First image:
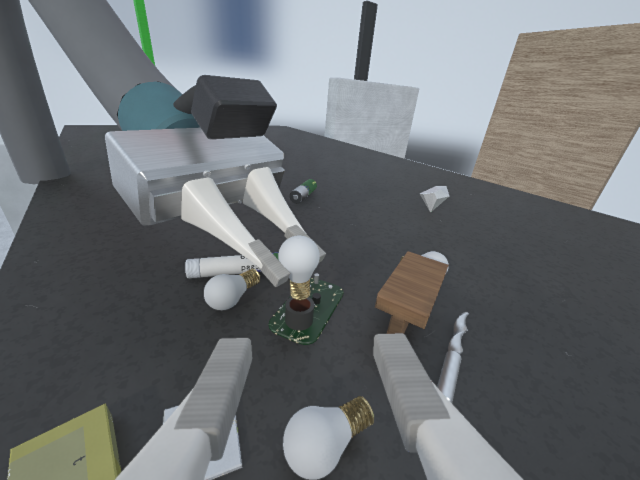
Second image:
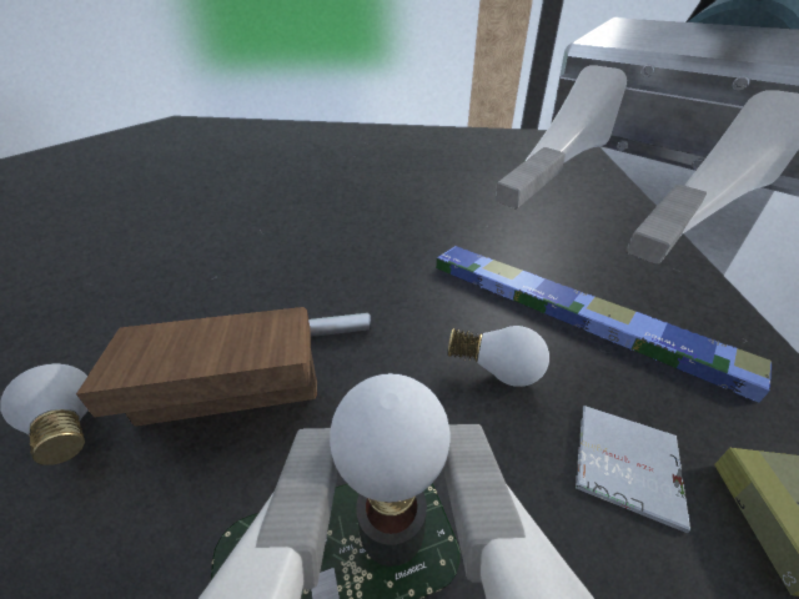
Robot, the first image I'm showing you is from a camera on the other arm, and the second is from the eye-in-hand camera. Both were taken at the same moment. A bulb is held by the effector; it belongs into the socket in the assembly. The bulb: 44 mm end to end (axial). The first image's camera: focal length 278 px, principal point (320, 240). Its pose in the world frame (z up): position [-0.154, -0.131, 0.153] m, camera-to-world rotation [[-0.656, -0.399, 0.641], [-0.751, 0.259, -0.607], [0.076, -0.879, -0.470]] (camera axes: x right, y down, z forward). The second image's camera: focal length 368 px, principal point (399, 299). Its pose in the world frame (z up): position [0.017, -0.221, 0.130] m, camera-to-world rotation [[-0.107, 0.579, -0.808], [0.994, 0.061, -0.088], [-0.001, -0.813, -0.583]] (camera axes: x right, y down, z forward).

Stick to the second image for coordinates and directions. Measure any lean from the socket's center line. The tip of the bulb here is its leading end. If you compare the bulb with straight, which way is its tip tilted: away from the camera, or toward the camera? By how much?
Away from the camera, 6 degrees
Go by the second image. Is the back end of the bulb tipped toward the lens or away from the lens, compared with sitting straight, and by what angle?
Toward the lens, 6°
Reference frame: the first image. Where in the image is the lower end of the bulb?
(300, 294)
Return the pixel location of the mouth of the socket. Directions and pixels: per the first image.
(300, 304)
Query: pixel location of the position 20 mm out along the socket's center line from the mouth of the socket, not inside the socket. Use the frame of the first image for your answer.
(301, 281)
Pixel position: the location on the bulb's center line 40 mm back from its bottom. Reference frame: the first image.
(298, 242)
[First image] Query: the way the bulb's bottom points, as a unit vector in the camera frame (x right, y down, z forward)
[0.00, 0.91, 0.42]
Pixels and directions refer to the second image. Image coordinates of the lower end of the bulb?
(391, 489)
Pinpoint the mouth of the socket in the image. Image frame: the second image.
(391, 505)
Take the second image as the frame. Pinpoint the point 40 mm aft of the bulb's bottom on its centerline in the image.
(389, 411)
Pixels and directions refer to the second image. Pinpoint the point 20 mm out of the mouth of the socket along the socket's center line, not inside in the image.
(390, 468)
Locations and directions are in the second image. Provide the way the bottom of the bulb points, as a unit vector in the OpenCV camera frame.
[-0.01, 0.75, 0.66]
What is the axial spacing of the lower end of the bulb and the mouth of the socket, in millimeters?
9 mm
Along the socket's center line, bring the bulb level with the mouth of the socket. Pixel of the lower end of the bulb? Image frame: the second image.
(391, 505)
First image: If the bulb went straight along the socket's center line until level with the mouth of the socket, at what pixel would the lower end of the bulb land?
(299, 304)
